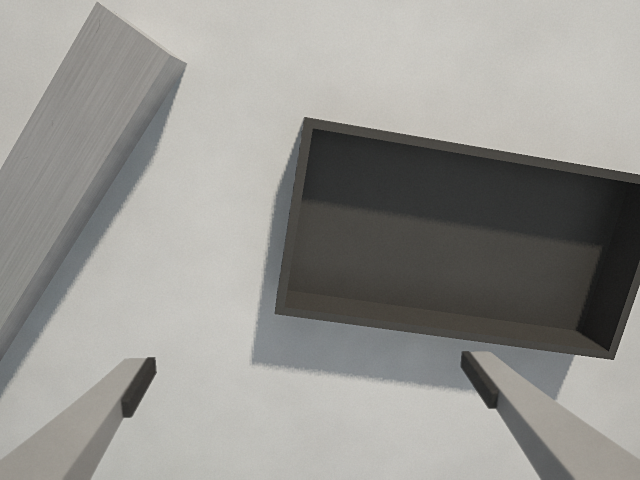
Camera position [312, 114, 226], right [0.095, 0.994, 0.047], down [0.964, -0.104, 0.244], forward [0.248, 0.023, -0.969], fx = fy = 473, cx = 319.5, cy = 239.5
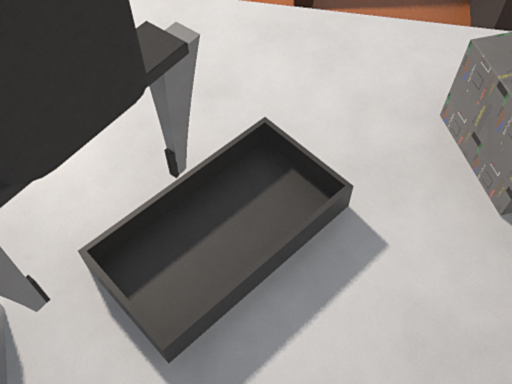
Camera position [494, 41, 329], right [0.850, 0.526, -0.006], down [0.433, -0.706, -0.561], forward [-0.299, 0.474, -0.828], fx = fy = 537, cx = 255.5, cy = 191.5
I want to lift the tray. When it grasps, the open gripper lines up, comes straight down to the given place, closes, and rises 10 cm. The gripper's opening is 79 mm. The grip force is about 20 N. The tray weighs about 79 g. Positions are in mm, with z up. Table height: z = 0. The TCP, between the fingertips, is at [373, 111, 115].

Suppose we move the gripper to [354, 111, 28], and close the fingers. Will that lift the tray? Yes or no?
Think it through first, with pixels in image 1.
Open fingertips: [207, 221] and [392, 220]
Their height above the table: 28 mm
Way in: clear.
Between the pads: nothing. They close 2 mm short of it.
Answer: No

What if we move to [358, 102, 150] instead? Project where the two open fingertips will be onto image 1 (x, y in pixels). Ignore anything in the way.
[33, 391] and [477, 382]

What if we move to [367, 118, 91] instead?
[200, 302] and [458, 299]
